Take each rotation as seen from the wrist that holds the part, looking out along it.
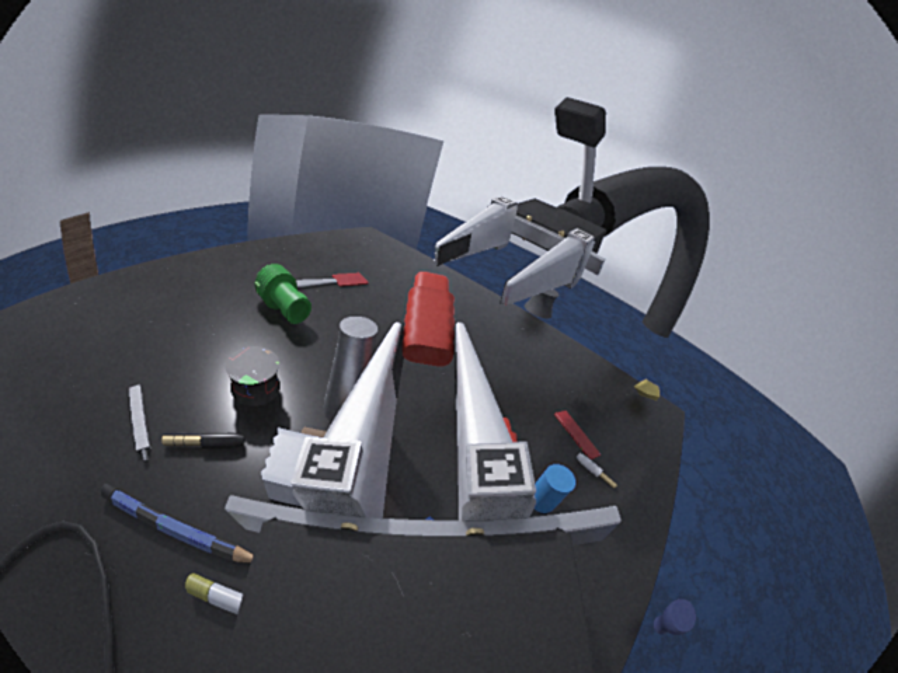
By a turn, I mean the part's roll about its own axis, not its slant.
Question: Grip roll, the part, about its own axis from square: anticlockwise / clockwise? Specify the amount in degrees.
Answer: Clockwise, 15°
